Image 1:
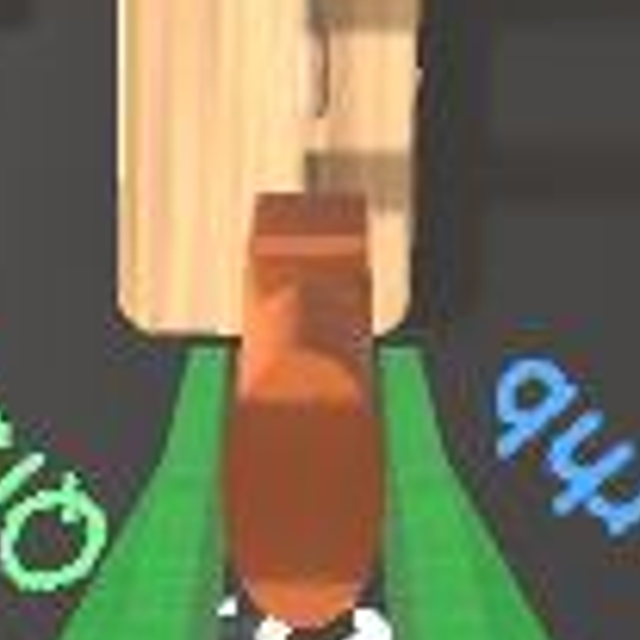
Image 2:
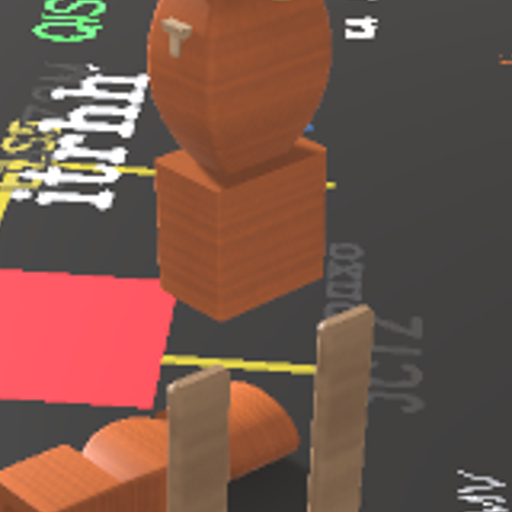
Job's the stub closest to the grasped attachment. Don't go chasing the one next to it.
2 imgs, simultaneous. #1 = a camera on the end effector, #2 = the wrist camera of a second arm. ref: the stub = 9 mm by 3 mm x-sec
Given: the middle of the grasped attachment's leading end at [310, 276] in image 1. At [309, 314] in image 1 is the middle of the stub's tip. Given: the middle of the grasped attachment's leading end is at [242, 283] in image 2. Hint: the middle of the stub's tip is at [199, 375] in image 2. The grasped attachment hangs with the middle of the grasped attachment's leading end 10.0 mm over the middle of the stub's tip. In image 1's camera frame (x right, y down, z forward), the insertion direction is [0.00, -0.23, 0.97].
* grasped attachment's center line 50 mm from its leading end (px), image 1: [304, 467]
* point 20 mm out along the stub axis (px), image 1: [310, 372]
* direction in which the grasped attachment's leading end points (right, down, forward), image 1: [0.01, -0.26, 0.97]
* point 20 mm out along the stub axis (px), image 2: [200, 219]
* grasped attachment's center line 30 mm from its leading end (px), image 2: [240, 30]
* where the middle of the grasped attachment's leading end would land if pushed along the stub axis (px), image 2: [240, 357]
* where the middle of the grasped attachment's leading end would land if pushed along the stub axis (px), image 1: [309, 251]
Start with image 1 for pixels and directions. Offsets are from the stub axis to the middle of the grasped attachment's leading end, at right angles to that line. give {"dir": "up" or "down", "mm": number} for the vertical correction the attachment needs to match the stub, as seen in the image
{"dir": "down", "mm": 6.8}
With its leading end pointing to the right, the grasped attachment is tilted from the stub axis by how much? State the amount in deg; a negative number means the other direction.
0.7
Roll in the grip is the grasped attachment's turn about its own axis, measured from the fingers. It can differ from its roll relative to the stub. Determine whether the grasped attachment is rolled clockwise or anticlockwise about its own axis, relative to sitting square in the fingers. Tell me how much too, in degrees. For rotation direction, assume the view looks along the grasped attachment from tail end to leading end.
0.0°
